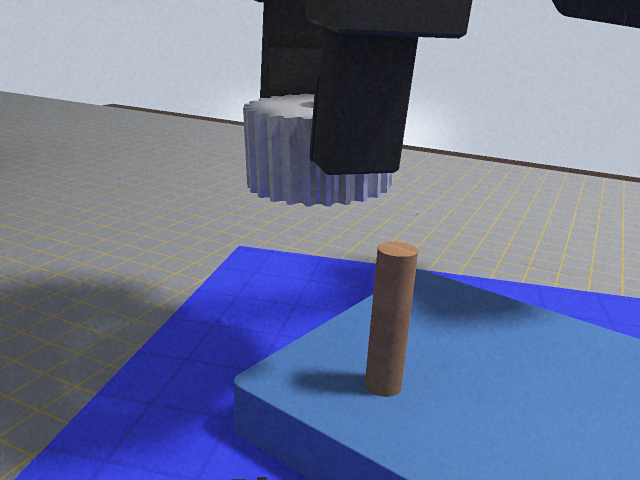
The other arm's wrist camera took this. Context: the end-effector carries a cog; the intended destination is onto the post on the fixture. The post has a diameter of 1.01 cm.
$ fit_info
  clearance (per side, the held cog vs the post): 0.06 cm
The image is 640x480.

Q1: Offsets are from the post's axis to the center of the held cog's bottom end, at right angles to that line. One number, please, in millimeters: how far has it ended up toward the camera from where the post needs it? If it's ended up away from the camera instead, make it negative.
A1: -28.5 mm
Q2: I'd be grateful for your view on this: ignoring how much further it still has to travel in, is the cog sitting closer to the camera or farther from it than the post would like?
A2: farther
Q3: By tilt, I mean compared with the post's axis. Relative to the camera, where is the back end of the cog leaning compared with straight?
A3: Toward the camera
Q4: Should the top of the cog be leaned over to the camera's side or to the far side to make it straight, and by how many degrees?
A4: To the far side, 1.6 degrees.
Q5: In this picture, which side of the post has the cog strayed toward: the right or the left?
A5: It has strayed toward the left.
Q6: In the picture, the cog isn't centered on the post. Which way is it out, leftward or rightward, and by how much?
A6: Leftward, 22.3 mm
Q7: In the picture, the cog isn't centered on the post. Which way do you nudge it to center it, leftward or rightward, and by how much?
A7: Rightward, 22.3 mm
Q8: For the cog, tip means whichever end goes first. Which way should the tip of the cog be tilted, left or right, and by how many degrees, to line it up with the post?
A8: Left, 3.2 degrees
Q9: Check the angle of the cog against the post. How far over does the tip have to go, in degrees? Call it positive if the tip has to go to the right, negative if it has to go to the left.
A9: -3.2°
